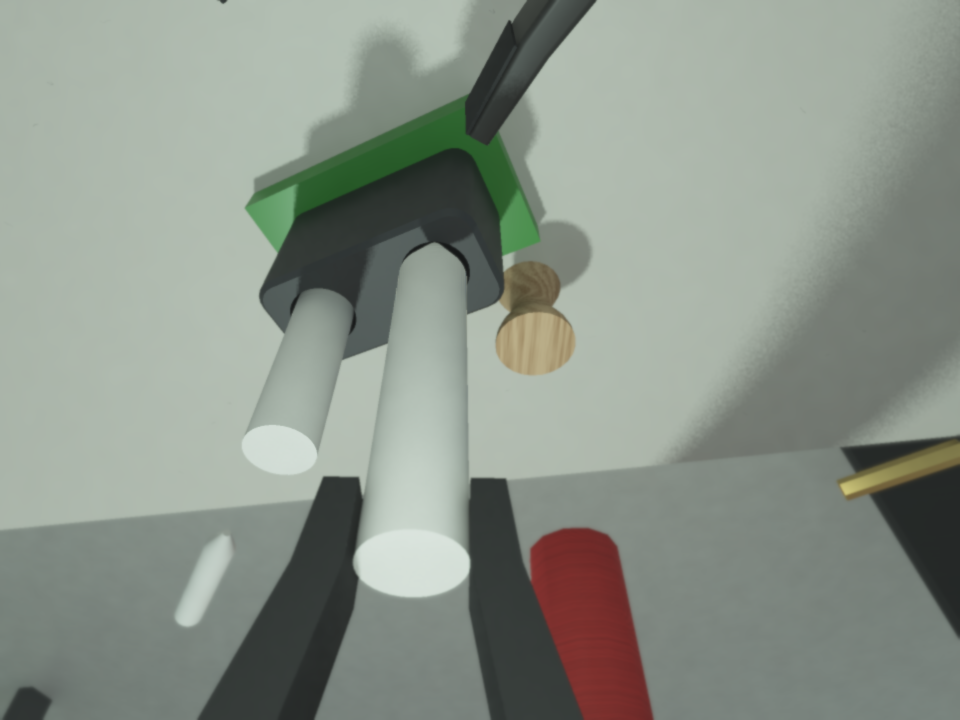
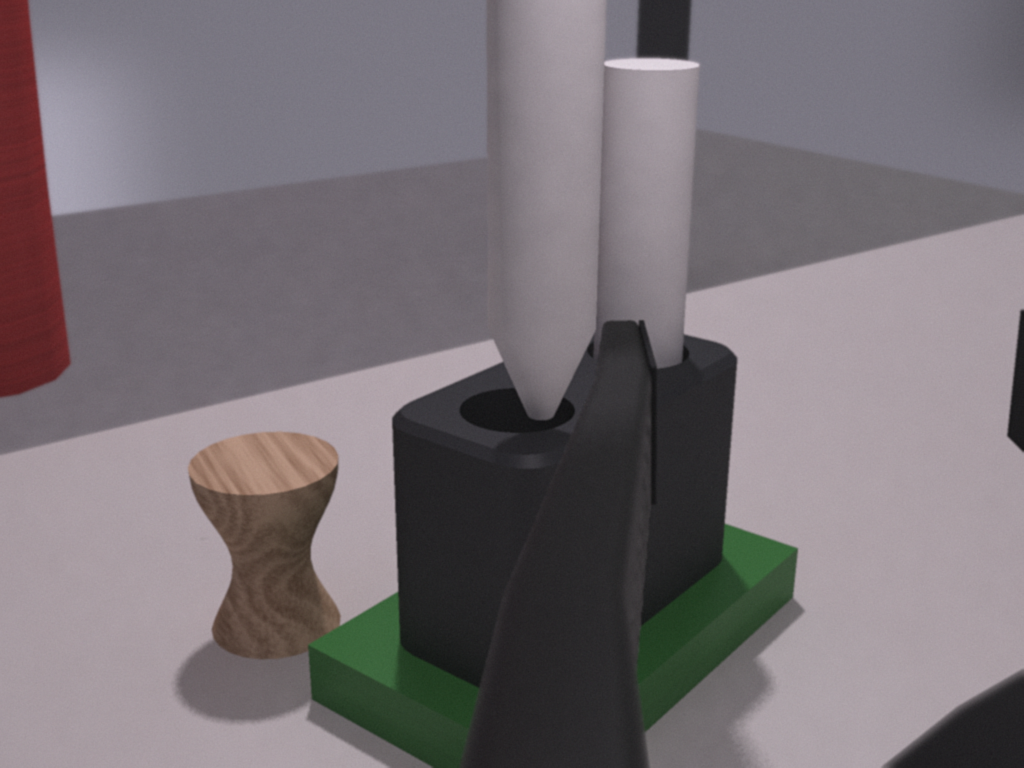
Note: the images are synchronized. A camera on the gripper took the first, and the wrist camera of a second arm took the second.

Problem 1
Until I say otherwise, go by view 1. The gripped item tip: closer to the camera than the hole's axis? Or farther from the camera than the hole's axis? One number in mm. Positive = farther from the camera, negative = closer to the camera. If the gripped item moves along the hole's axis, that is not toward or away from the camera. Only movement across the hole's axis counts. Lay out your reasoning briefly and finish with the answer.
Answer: View 1: leading end at (434, 249), hole at (435, 272)
View 2: leading end at (540, 414), hole at (517, 409)
Let g be the gap along the axis, d the offset away from view 1's camera, and s the offset to the right in view 1
s ≈ -1.0 mm
In view 1 it looks -7.3 mm out along the axis: 0.52 g + 0.85 d = -7.3
In view 2 it looks -1.0 mm out along the axis: 0.92 g + 0.36 d - 0.14 s = -1.0
Solving: g = 2.8 mm, d = -10.3 mm
=> -10.3
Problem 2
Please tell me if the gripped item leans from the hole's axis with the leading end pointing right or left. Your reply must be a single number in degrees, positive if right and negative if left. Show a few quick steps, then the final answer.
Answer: Leading end at (434, 249)
50 mm back along its center line: (428, 340)
If it were straight, that would be at (425, 344)
The difference has a component of 2.2 px right
At about 3.85 px/mm, that's 2.2 / 3.85 = 0.6 mm
Its tail end leans asin(0.6 / 50) = 1° that way, so its leading end points left
=> -1
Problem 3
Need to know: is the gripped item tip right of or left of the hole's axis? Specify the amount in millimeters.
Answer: Left, 1.0 mm
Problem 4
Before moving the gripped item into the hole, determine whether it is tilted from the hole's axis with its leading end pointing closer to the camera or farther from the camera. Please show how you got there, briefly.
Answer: If it were straight, the gripped item would be seen about 29° from end-on
It's seen about 28° from end-on
Its tail end leans 29 - 28 = 1° closer to the camera, so its leading end points farther from the camera
=> Farther
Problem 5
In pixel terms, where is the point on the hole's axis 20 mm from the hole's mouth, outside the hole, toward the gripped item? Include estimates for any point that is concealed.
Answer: (432, 306)
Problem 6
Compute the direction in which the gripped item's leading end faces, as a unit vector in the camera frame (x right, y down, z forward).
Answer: [-0.02, -0.62, 0.79]
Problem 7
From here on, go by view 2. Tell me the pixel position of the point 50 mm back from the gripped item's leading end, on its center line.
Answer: (544, 159)
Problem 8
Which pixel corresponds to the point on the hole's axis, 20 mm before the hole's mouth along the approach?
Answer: (517, 315)
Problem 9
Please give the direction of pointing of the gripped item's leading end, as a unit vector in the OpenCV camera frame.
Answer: [0.00, 0.92, 0.40]
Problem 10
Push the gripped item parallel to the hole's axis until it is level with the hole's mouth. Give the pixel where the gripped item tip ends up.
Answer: (540, 427)
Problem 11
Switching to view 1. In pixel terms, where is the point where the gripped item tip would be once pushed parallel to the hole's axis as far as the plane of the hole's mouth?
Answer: (435, 245)
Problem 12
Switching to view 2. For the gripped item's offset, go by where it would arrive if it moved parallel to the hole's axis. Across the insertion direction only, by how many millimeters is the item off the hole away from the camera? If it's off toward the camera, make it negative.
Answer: -9.2 mm
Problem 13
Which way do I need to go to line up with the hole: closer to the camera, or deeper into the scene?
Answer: Deeper into the scene.
